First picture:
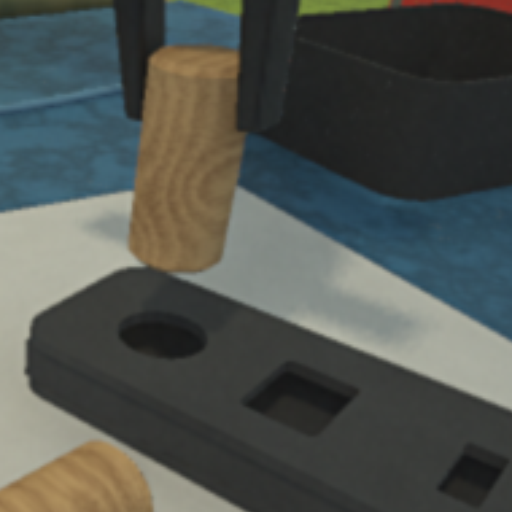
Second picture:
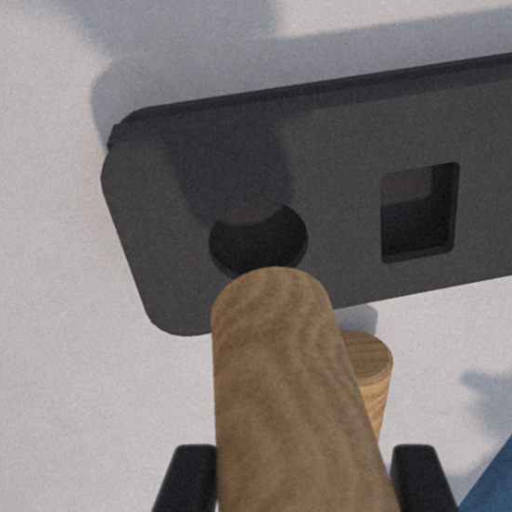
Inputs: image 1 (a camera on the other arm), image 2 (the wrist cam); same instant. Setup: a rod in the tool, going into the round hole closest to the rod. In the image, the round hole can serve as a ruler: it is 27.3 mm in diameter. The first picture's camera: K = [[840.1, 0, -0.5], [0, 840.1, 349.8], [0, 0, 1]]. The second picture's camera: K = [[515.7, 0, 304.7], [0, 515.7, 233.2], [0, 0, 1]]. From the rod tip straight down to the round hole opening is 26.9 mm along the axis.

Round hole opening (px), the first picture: [162, 334]
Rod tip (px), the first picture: [173, 255]
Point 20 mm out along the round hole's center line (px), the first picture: [171, 276]
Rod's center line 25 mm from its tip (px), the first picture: [186, 172]
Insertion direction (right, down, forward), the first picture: [-0.02, 0.84, 0.55]
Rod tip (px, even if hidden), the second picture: [270, 309]
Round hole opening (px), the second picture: [259, 244]
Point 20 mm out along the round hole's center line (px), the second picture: [267, 290]
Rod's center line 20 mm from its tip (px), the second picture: [282, 376]
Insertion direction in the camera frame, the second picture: [-0.17, -0.54, 0.83]
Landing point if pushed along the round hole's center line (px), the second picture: [259, 244]
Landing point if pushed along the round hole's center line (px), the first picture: [161, 334]
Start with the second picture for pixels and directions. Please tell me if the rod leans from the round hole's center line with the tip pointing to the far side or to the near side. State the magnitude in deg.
0 degrees
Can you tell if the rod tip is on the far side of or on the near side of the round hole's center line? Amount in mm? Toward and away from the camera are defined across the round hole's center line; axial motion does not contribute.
0.2 mm to the far side
